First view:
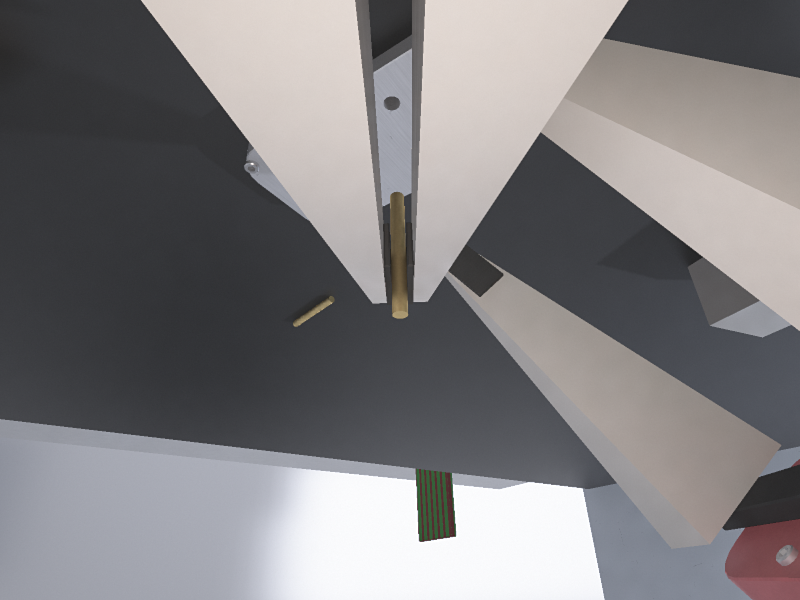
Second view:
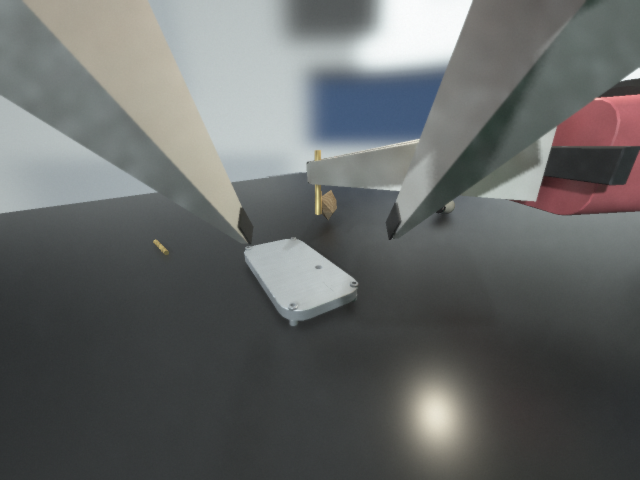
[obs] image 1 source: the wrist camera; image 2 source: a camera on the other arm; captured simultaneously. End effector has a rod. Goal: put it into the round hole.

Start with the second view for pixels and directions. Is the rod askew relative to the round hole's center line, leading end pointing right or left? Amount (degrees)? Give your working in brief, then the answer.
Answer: Leading end at (318, 213)
30 mm back along its center line: (317, 166)
If it were straight, that would be at (317, 166)
The difference has a component of 0.0 px left
At about 1.62 px/mm, that's 0.0 / 1.62 = 0.0 mm
Its back end leans asin(0.0 / 30) = 0° that way
Answer: 0°
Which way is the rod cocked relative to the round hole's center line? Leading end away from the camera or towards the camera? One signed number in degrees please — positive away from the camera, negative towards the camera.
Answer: 0
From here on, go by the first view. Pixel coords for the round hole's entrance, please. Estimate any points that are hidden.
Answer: (391, 103)
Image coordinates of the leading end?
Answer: (396, 196)
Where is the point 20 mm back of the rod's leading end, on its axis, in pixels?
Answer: (398, 252)
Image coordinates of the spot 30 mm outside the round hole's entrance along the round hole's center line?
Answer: (393, 169)
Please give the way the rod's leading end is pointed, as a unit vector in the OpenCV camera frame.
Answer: [-0.02, -0.87, 0.50]
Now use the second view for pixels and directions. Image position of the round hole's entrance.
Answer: (318, 267)
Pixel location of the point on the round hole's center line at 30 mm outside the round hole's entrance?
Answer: (318, 228)
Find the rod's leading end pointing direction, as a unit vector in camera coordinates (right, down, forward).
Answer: [0.00, 0.93, 0.37]
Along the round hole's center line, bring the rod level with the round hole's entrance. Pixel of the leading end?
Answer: (318, 267)
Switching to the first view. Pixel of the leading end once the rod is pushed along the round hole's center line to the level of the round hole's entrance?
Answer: (393, 103)
